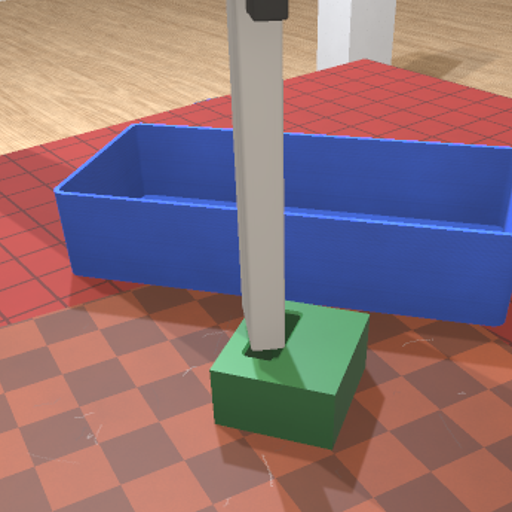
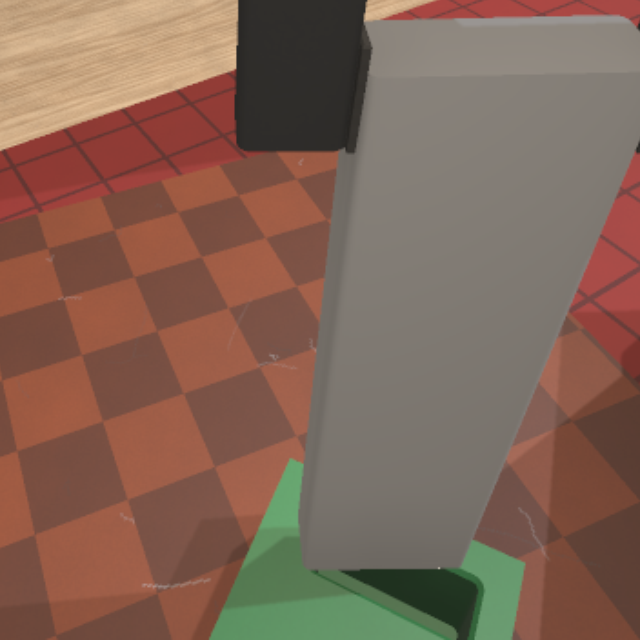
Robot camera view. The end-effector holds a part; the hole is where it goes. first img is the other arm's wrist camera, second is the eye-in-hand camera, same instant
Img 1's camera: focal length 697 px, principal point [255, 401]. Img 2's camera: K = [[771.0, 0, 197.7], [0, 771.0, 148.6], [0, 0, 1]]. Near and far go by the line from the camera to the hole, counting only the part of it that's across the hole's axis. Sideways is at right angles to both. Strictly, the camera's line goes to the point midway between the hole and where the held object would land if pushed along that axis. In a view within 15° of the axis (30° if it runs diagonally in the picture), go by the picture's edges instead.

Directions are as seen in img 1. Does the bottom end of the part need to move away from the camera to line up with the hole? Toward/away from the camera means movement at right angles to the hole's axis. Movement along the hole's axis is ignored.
yes

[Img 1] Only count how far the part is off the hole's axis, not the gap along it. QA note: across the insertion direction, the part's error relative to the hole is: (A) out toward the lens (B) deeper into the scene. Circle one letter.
A

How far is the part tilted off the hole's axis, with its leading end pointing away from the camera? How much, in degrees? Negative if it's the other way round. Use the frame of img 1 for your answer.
0

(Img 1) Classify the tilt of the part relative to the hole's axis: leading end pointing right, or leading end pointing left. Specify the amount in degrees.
0°

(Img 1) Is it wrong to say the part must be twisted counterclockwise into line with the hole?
Yes

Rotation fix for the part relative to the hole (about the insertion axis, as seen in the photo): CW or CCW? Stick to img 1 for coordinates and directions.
CW
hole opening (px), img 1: [273, 333]
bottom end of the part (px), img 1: [262, 324]
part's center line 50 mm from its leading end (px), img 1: [258, 195]
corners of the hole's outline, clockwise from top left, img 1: [271, 308], [301, 313], [275, 360], [243, 354]
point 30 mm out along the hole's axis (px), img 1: [272, 262]
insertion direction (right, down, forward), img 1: [0.03, 0.77, 0.64]
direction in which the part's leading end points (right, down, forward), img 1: [0.03, 0.77, 0.64]
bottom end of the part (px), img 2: [377, 538]
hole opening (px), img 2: [394, 574]
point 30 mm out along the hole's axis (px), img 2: [415, 502]
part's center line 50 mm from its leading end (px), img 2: [414, 396]
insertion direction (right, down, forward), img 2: [0.03, 0.78, 0.62]
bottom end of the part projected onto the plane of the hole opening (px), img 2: [374, 552]
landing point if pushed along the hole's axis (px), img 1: [263, 339]
